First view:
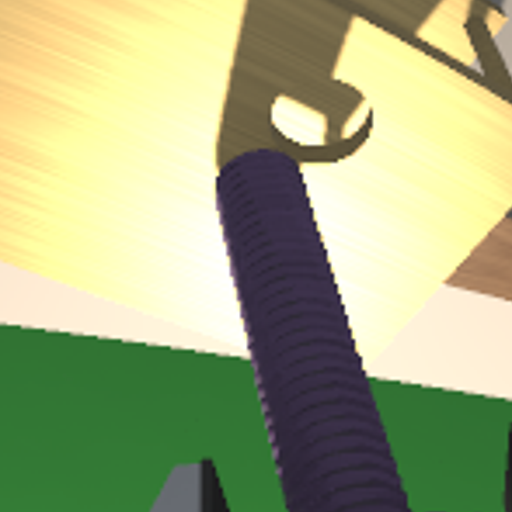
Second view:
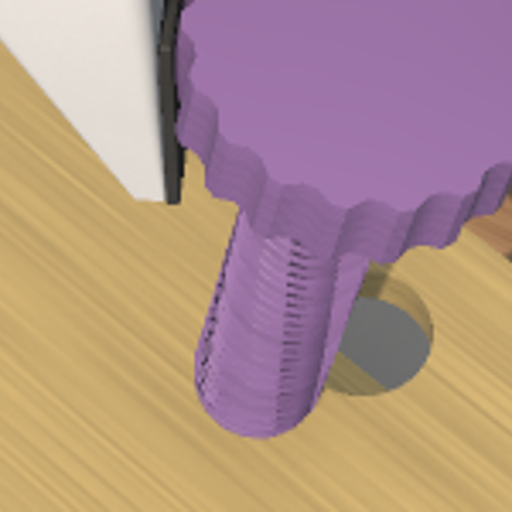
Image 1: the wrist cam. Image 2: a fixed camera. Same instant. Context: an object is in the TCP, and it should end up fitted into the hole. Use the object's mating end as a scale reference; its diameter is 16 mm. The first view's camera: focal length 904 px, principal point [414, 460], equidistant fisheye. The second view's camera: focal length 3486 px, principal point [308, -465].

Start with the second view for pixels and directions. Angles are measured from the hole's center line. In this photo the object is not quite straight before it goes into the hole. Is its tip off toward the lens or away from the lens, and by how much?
Away from the lens, 7.7°
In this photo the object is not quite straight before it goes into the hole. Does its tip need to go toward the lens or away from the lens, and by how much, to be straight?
Toward the lens, 7.7°
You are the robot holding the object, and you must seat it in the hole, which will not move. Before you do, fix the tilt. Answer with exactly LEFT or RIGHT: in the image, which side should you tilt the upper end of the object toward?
LEFT
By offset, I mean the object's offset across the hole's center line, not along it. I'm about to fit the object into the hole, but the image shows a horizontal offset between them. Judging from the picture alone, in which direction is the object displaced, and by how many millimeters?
Left, 12.9 mm.
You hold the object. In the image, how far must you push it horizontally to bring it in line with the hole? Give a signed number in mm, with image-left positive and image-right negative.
-12.9 mm
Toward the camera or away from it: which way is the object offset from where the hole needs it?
Toward
